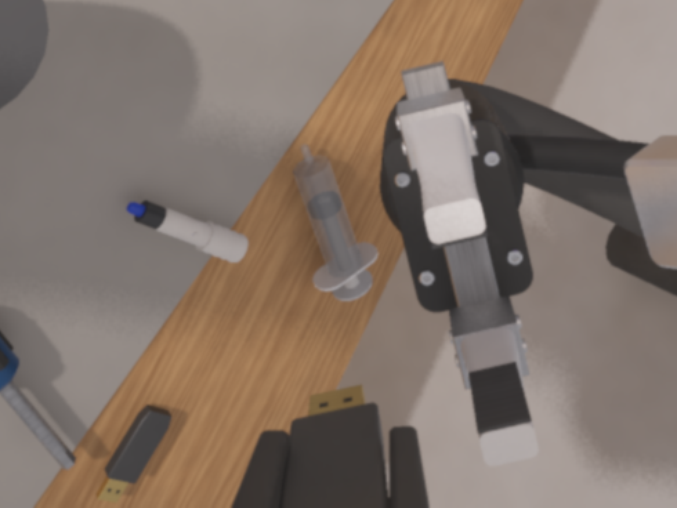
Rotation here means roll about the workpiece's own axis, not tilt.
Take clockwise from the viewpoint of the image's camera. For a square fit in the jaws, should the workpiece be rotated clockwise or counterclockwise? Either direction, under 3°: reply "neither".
clockwise
